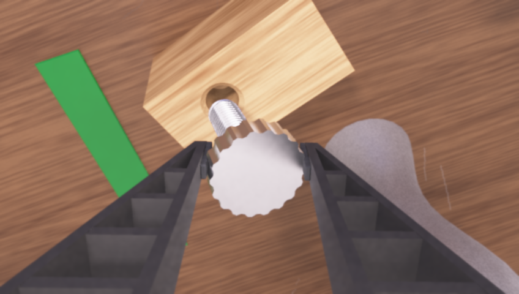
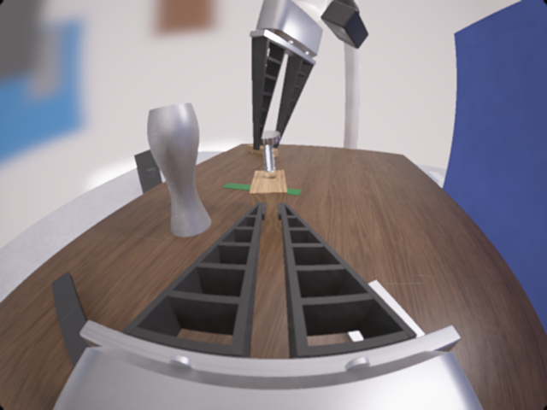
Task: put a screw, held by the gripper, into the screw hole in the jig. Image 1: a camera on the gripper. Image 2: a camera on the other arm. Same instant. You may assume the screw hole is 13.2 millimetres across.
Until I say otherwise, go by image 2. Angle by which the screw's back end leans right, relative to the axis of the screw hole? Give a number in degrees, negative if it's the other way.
-2
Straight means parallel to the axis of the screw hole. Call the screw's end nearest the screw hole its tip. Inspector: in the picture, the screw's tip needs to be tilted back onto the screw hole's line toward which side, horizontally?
Left
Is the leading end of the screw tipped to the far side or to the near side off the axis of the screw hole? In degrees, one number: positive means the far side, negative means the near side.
11
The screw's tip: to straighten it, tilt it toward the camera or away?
Toward, by 11°.
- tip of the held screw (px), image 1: [223, 113]
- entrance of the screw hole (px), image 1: [222, 102]
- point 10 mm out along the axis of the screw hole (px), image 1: [223, 115]
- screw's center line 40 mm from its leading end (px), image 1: [254, 166]
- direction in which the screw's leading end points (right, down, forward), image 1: [-0.29, -0.46, 0.84]
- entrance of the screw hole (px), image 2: [270, 176]
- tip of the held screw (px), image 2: [269, 170]
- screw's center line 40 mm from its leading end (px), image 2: [267, 138]
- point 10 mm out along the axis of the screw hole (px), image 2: [269, 168]
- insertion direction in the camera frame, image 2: [0.03, 0.89, 0.45]
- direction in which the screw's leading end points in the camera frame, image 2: [0.07, 0.79, 0.61]
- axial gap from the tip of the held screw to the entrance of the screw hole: 8.2 mm
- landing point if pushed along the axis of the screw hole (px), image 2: [270, 176]
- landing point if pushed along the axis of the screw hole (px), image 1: [222, 103]
